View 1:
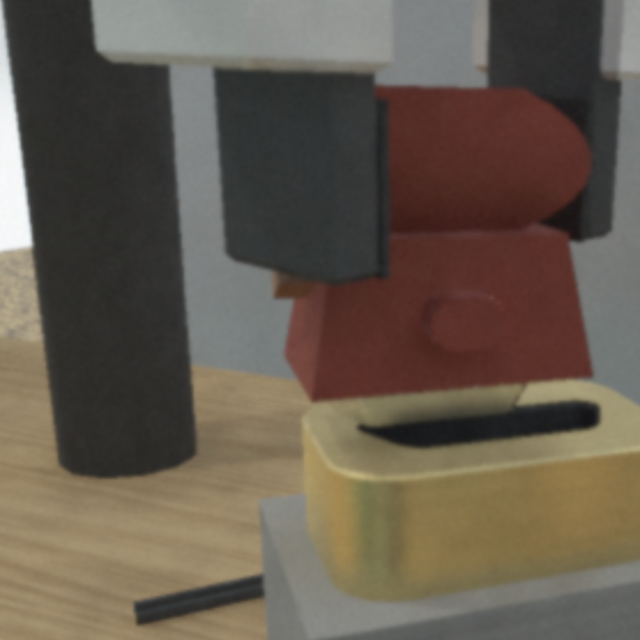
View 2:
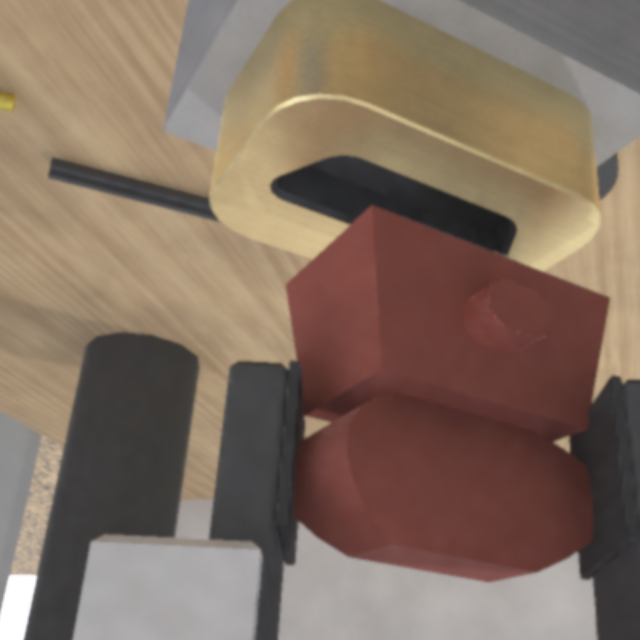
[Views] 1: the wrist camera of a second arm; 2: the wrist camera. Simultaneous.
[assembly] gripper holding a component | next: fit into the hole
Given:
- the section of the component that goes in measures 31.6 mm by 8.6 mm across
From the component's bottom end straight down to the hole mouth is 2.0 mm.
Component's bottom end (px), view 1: [435, 411]
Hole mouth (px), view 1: [492, 423]
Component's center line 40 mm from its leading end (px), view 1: [434, 109]
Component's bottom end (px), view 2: [446, 250]
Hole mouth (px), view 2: [408, 213]
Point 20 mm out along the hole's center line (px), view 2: [403, 349]
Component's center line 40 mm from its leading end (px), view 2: [443, 541]
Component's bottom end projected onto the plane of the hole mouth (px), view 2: [446, 238]
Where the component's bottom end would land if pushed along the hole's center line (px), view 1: [435, 424]

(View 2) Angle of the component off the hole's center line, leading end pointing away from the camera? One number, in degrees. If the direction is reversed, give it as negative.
0

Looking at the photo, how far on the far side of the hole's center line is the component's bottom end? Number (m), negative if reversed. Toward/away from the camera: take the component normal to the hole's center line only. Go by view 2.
0.0059

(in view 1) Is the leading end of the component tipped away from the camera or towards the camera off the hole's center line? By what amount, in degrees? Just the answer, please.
0 degrees

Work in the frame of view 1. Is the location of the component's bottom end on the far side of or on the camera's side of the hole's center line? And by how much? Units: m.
Camera's side, 0.0006 m

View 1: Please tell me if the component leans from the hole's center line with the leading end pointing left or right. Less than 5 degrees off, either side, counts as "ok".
ok
